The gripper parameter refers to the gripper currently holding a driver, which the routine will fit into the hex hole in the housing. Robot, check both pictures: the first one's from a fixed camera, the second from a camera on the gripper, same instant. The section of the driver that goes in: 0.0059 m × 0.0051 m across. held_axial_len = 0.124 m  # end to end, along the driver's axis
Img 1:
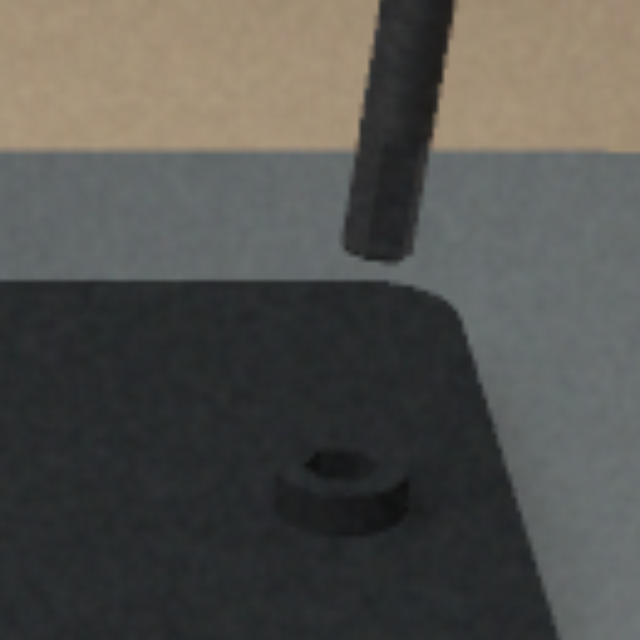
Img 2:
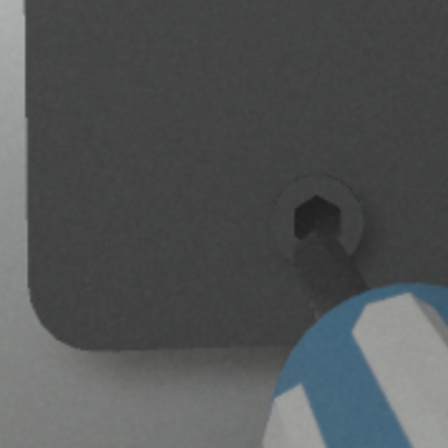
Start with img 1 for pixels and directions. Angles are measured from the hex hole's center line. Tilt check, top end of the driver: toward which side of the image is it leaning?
Right

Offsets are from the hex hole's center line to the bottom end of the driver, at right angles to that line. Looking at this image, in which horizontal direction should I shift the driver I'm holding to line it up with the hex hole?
To the left.

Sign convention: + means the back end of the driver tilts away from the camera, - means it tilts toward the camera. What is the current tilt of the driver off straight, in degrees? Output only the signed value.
+8

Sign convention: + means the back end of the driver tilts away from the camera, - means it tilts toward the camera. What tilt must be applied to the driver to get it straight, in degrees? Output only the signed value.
-8
